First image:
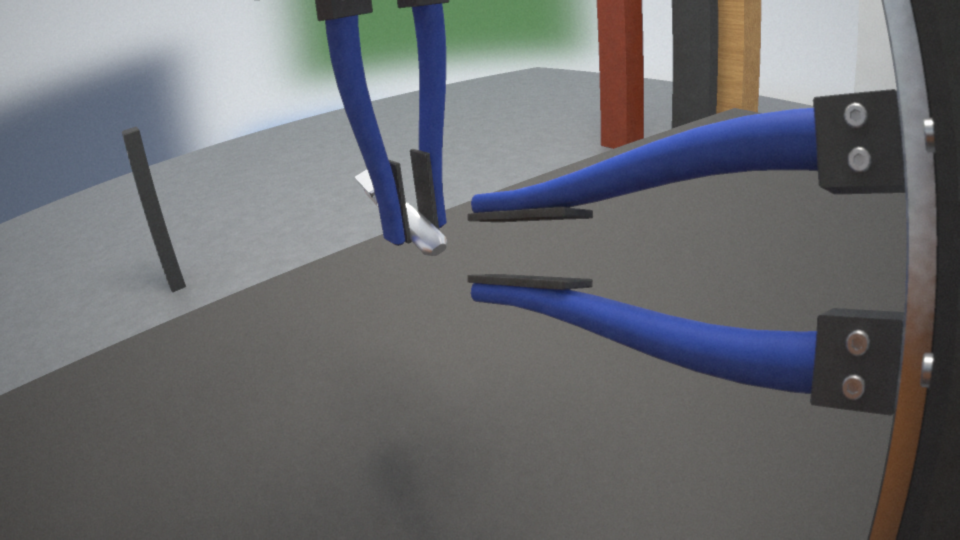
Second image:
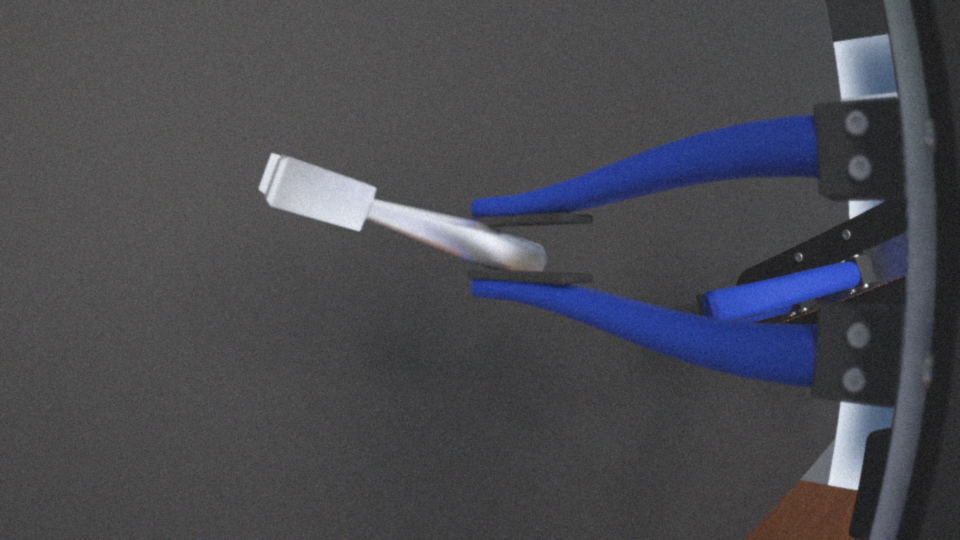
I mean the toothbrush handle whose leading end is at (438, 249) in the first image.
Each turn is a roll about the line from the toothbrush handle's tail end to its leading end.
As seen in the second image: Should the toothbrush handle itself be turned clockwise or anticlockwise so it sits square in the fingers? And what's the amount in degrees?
19° anticlockwise

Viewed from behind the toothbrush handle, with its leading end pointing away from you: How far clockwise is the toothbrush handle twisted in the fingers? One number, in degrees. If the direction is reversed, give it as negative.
19

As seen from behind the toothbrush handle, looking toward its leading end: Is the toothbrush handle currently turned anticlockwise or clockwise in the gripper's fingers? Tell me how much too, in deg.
19° clockwise

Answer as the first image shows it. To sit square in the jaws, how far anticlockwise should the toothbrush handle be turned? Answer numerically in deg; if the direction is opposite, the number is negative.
-19
